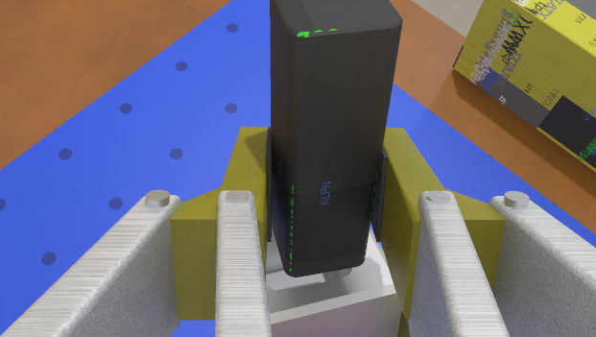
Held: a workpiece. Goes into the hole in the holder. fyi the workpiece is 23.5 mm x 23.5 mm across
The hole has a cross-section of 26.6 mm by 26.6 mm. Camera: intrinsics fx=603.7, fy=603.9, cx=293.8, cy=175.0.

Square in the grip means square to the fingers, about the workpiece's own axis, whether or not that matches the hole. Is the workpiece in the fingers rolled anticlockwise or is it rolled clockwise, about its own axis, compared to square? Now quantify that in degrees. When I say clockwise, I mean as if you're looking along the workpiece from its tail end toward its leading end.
12° anticlockwise
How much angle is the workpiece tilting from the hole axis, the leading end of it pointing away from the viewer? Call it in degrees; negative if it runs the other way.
+3
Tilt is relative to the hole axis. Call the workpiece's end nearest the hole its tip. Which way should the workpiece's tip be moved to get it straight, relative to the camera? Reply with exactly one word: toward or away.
toward
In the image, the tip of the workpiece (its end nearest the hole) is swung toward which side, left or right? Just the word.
left
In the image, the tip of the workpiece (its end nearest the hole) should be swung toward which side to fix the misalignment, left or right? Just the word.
right
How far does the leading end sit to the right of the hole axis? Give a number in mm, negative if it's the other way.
+5
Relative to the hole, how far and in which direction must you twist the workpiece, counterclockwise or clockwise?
Twist it 3° counterclockwise.
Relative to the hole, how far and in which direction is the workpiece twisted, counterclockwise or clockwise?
It's twisted 3° clockwise.
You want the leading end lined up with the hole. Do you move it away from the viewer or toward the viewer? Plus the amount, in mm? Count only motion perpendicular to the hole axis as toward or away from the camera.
4 mm away
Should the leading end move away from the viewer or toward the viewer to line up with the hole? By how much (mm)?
4 mm away
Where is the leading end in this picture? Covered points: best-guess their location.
[316, 241]
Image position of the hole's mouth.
[301, 251]
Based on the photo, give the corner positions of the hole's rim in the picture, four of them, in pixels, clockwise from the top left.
[248, 231], [328, 214], [357, 273], [270, 295]
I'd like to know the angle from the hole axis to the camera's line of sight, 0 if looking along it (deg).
43
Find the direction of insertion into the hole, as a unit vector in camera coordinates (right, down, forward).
[0.01, 0.76, 0.64]
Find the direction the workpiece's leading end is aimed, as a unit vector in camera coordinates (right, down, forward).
[-0.02, 0.73, 0.69]
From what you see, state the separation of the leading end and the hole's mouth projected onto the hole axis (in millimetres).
9
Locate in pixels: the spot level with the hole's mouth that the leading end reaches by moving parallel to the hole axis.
[316, 262]
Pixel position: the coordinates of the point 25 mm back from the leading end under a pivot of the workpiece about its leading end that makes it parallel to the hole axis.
[317, 175]
